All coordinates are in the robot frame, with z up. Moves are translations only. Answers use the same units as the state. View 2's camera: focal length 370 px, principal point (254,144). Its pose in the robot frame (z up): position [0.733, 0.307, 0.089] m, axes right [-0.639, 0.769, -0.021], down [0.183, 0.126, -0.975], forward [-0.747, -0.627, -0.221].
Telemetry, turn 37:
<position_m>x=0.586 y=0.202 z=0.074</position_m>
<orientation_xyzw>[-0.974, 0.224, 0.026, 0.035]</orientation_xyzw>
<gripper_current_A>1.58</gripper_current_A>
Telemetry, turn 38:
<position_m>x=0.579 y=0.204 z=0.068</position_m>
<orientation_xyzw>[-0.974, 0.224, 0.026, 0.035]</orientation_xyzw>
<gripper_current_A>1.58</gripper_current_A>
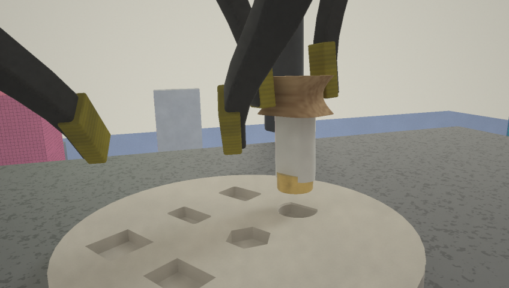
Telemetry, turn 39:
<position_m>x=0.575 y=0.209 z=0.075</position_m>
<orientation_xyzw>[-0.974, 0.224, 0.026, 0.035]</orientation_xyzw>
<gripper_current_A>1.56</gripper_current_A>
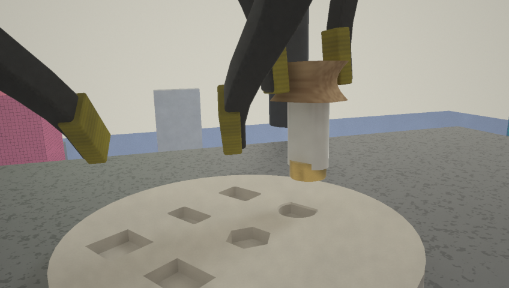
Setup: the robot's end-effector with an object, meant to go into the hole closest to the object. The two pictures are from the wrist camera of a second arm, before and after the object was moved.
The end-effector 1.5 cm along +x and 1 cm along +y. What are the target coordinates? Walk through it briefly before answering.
Now at x=0.575 y=0.209 z=0.075
Move by x=0.015 y=0.010 z=0.000
x: 0.575 + 0.015 = 0.590
y: 0.209 + 0.010 = 0.219
z: 0.075 + 0.000 = 0.075
Final answer: x=0.590 y=0.219 z=0.075
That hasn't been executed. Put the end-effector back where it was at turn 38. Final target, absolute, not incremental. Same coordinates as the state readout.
x=0.579 y=0.204 z=0.068
